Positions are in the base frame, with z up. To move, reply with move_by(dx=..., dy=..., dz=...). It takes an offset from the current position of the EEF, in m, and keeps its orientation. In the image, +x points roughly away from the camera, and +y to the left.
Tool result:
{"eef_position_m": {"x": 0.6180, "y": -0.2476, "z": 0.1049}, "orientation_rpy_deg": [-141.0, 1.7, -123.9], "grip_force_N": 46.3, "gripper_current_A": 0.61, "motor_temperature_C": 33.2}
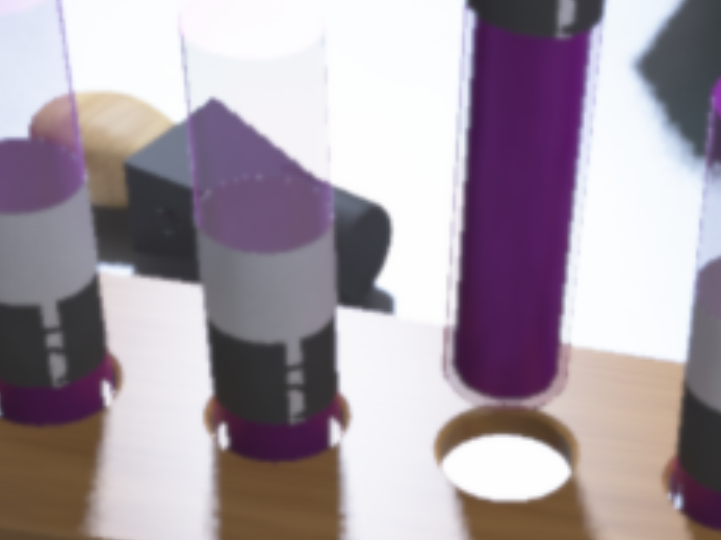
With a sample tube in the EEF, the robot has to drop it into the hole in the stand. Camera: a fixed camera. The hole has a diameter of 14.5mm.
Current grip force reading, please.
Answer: 46.3 N
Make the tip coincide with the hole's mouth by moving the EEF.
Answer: move_by(dx=-0.0039, dy=-0.0011, dz=-0.0064)
